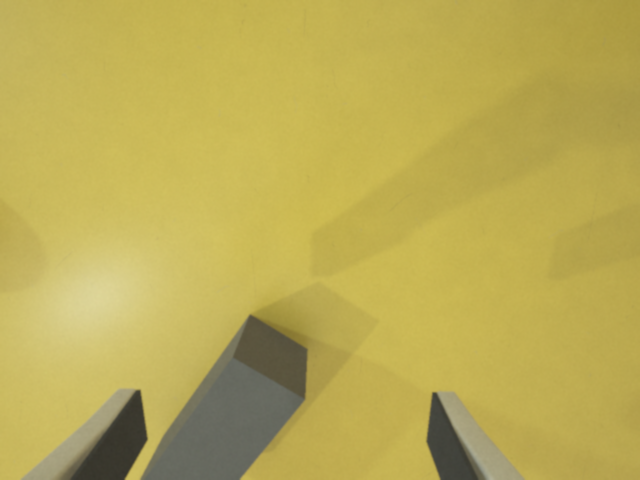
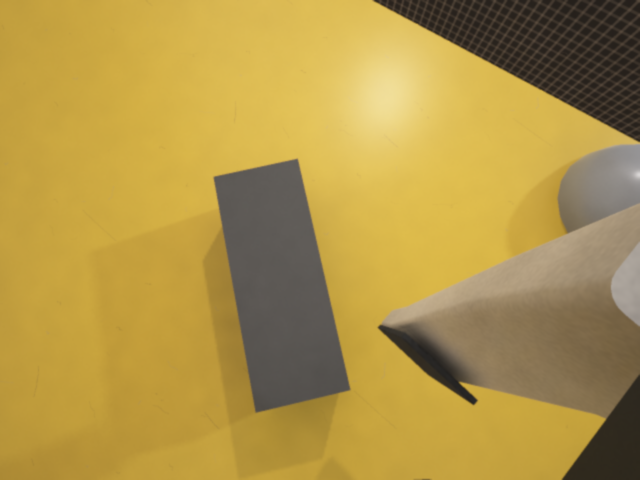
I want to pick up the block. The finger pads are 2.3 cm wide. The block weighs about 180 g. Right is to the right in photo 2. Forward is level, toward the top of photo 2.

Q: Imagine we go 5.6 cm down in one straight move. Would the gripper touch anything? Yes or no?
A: No
